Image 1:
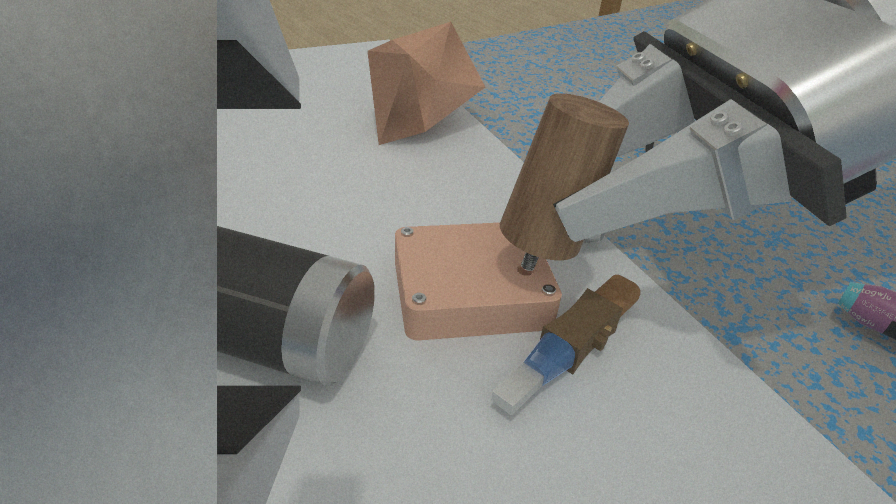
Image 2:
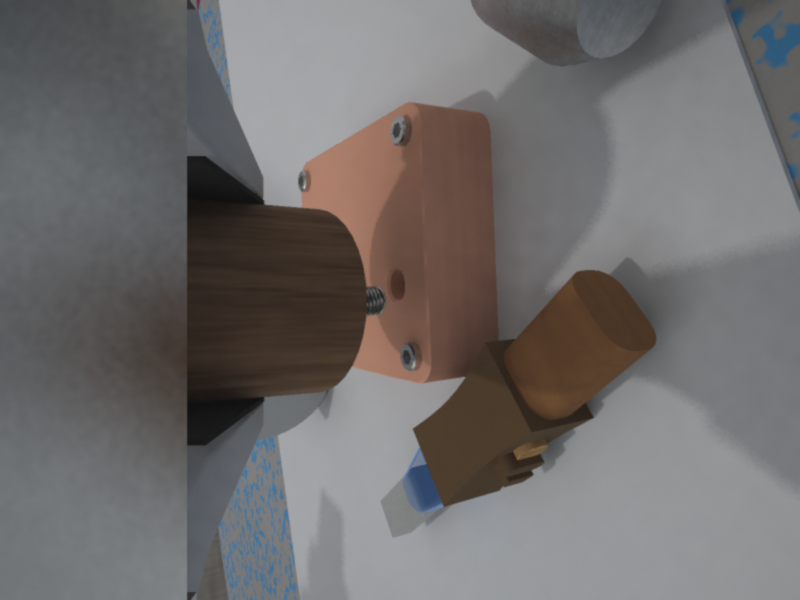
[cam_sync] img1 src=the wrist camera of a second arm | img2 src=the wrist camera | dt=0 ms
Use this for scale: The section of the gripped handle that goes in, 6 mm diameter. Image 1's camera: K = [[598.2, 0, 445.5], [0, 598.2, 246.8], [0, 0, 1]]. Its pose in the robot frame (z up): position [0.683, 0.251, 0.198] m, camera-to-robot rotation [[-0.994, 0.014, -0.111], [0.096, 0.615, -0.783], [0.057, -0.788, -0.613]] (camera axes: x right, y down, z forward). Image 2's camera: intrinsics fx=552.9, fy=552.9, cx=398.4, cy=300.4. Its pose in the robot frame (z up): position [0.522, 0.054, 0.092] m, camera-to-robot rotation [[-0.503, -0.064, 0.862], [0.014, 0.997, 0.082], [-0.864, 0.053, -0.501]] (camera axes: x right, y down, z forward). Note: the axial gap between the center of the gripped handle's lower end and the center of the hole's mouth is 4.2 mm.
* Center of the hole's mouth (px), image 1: (525, 269)
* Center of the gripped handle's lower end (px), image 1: (527, 267)
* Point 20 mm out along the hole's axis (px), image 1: (532, 232)
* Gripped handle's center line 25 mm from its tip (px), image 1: (547, 216)
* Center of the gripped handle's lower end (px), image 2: (377, 300)
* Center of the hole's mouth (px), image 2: (395, 284)
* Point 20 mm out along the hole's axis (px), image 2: (304, 289)
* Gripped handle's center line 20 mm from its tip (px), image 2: (291, 300)
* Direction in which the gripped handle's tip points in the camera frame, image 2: [0.75, 0.00, 0.66]
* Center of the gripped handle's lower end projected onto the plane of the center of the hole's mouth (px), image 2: (395, 299)
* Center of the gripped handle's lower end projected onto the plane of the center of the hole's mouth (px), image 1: (525, 274)
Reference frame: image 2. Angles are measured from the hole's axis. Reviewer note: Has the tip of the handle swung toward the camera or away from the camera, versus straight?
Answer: The tip has swung 11.4° away from the camera.
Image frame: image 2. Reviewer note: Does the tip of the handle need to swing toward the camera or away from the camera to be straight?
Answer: The tip needs to swing 11.4° toward the camera.
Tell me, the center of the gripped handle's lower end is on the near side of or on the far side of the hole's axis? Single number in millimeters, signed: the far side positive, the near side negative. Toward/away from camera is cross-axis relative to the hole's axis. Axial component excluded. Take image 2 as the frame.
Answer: 0.6
